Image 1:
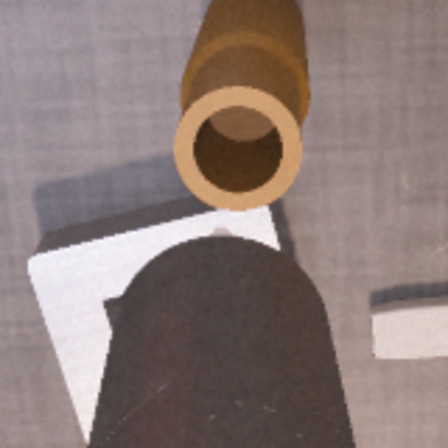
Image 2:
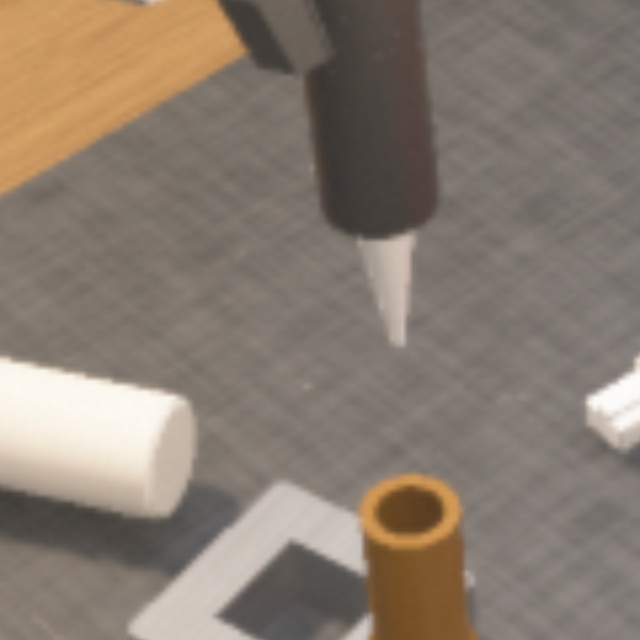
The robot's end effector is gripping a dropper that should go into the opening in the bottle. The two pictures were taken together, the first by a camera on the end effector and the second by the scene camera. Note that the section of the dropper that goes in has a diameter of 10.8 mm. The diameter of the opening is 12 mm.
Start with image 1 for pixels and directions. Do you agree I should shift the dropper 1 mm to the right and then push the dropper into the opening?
Not yet. Tilt the dropper's back end 2 degrees to the left, pivoting on its tip. Then make that move, and slide it straight in.
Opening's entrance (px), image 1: (238, 149)
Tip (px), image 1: (221, 235)
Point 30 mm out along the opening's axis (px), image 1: (229, 213)
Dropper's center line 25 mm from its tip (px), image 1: (221, 313)
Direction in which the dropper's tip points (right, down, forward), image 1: [0.00, -0.34, 0.94]
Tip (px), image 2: (398, 341)
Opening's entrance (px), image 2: (409, 511)
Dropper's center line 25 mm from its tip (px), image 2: (383, 227)
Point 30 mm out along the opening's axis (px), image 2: (398, 382)
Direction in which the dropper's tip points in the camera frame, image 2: [0.04, 0.64, 0.77]
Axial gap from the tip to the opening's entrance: 39 mm
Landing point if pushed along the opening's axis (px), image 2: (412, 509)
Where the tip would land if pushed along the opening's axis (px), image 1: (233, 149)

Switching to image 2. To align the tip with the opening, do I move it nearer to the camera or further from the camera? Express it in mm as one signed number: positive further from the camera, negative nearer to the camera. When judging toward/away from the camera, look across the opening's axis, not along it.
0
